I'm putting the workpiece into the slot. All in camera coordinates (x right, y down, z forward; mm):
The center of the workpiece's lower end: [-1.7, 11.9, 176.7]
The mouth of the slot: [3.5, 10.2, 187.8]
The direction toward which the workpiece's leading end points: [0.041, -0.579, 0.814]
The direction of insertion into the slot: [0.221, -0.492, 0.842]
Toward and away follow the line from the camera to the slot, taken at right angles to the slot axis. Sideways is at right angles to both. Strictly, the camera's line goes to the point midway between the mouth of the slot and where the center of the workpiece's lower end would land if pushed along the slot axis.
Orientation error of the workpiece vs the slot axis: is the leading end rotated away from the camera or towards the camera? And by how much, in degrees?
2° towards
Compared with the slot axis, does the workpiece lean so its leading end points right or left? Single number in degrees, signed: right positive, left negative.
-11
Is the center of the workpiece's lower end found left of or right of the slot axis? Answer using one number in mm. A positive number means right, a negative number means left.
-3.9
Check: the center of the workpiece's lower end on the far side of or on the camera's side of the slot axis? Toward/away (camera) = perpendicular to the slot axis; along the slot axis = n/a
camera's side
